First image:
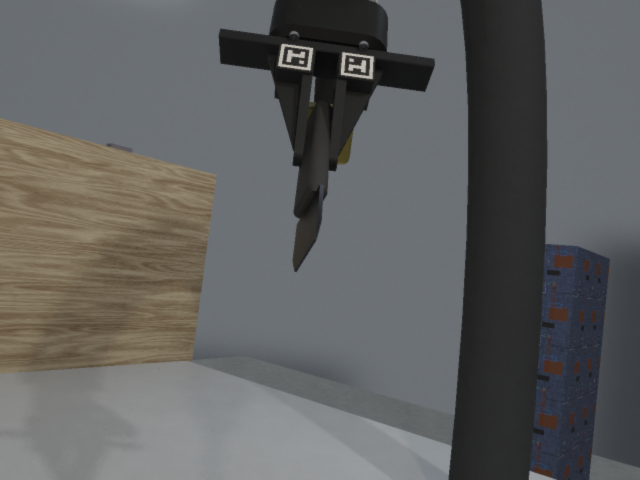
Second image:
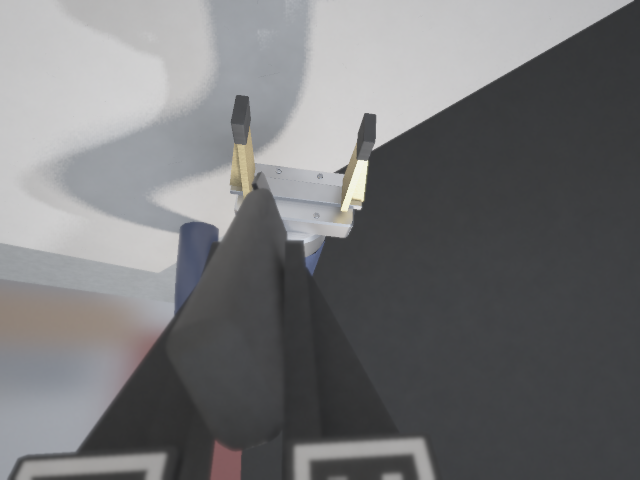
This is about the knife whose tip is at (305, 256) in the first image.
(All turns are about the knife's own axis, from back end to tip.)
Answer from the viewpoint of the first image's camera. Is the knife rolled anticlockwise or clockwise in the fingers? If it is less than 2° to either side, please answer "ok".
Clockwise

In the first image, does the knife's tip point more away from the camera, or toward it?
Toward

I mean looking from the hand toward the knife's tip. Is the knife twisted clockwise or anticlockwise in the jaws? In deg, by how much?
Anticlockwise, 18°
